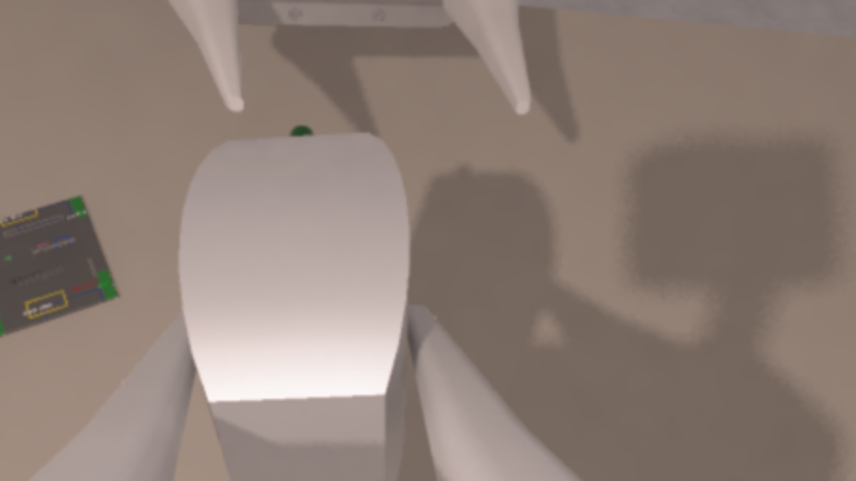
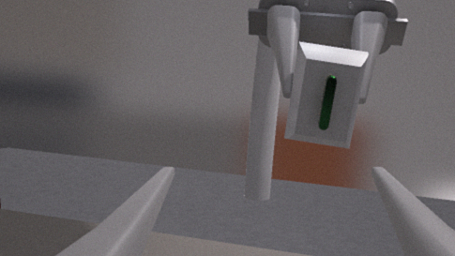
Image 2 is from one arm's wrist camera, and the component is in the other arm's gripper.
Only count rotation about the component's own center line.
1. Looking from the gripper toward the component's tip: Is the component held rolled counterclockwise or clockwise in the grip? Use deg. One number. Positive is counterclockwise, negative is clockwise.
+4

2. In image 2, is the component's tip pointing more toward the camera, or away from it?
Toward
